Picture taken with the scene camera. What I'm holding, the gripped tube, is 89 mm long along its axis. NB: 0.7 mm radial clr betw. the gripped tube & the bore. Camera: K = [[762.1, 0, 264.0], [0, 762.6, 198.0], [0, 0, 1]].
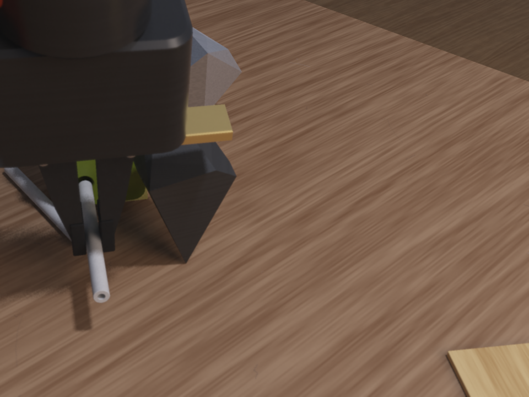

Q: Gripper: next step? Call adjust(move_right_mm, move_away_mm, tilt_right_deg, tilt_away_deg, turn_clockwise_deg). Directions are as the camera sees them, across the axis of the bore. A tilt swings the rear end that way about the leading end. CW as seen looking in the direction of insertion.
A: adjust(0.0, 0.0, 0, 0, 0)

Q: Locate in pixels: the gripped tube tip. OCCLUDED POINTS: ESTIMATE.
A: (85, 186)

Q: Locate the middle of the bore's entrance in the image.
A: (84, 183)

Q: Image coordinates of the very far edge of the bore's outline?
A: (85, 190)

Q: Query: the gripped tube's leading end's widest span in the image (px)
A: 14

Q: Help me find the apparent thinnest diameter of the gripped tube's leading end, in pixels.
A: 11

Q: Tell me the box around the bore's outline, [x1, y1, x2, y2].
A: [76, 176, 92, 190]

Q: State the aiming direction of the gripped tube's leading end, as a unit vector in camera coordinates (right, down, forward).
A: [-0.27, -0.55, 0.79]

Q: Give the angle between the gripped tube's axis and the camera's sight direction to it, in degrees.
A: 33

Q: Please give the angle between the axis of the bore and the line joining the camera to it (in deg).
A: 33

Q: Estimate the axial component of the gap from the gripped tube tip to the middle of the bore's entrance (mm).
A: 2

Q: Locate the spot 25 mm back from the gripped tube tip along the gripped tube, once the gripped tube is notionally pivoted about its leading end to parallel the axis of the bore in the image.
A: (89, 213)

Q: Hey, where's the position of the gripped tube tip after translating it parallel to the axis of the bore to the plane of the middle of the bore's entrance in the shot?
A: (84, 183)
